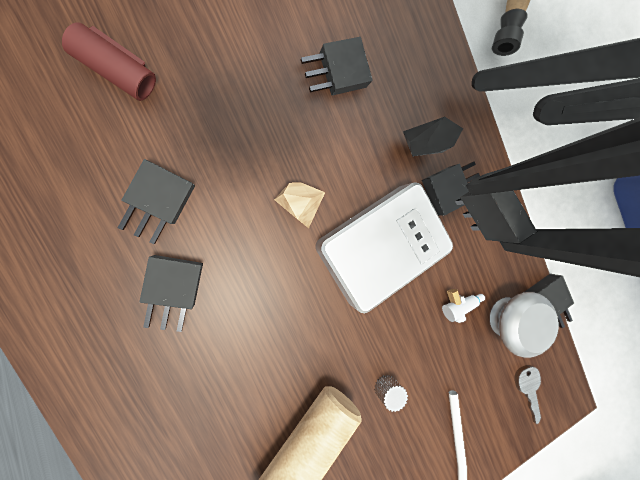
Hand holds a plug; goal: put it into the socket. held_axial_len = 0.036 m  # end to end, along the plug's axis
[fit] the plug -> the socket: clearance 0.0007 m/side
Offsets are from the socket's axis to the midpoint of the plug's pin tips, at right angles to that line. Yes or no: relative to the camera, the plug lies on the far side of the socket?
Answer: Yes

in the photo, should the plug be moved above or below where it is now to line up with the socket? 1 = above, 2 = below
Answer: 2

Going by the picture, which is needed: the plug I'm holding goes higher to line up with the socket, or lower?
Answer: lower

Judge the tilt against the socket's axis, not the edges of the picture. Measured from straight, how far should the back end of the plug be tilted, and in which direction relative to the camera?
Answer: 10°, away from the camera

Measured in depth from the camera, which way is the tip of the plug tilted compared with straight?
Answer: Away from the camera
